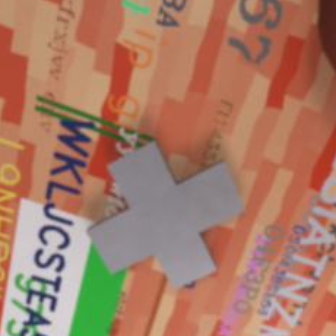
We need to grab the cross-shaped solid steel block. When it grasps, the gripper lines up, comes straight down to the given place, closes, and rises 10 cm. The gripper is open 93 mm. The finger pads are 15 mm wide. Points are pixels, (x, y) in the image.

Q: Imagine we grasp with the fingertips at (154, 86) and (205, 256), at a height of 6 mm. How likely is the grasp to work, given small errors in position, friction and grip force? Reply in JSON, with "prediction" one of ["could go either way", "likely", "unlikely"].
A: {"prediction": "unlikely"}
